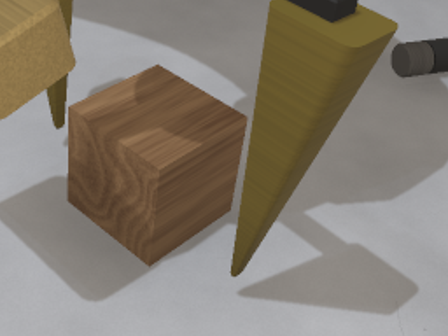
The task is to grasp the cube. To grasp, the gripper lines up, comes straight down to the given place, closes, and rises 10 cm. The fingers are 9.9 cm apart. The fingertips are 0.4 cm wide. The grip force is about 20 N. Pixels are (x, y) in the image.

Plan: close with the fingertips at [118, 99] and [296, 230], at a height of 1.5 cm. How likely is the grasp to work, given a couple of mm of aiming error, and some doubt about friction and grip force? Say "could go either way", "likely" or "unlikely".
could go either way
